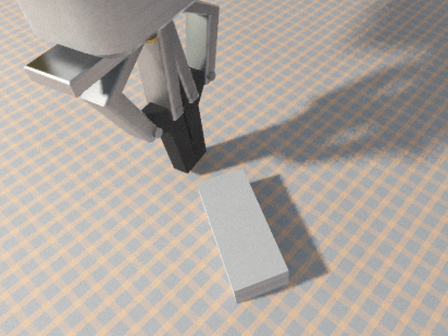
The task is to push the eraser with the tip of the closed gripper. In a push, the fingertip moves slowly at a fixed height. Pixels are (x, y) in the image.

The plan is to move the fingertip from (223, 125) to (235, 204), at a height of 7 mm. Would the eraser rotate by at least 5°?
No

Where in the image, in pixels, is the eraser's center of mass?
(240, 230)

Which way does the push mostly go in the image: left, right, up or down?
down
